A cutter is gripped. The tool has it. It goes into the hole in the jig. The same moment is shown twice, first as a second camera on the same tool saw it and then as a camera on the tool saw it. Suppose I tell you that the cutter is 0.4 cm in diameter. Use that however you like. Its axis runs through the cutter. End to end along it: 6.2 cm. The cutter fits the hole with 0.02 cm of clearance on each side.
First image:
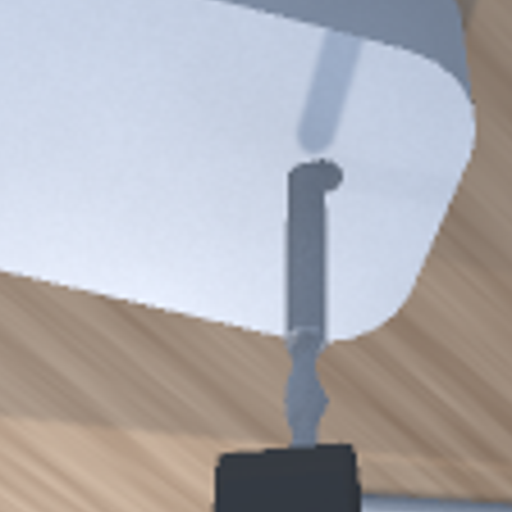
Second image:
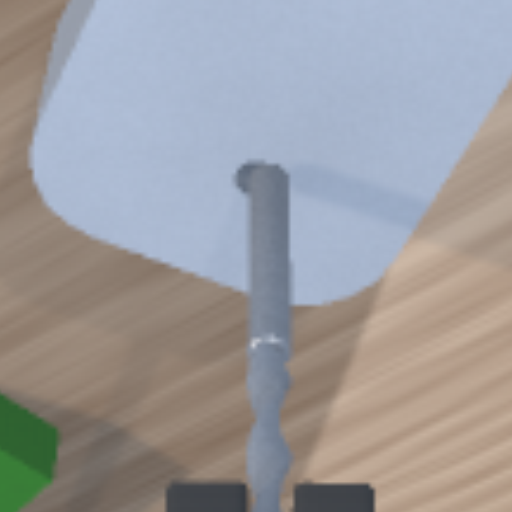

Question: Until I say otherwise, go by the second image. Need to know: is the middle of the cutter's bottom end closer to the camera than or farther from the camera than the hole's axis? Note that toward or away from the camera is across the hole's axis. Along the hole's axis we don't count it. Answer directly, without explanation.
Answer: closer

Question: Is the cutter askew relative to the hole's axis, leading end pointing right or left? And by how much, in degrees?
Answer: left, 1 degree

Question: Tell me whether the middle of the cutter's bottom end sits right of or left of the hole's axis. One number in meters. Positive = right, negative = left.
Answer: 0.0014

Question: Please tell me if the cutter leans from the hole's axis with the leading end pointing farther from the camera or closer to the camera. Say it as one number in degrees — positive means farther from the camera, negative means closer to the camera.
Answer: -1
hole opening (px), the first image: x=322, y=176
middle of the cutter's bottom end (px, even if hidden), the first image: x=306, y=176
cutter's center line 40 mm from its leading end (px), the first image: x=306, y=430
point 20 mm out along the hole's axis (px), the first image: x=322, y=292
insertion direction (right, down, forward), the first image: [0.01, -0.64, 0.77]
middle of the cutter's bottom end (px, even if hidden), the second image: x=269, y=177
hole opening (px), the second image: x=256, y=179
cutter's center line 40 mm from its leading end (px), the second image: x=269, y=447
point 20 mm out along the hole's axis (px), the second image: x=252, y=299
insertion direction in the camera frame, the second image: [0.01, -0.64, 0.77]
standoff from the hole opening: 0.0018 m
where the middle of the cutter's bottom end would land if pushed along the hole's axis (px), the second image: x=269, y=167
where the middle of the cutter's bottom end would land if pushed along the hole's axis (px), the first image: x=306, y=167
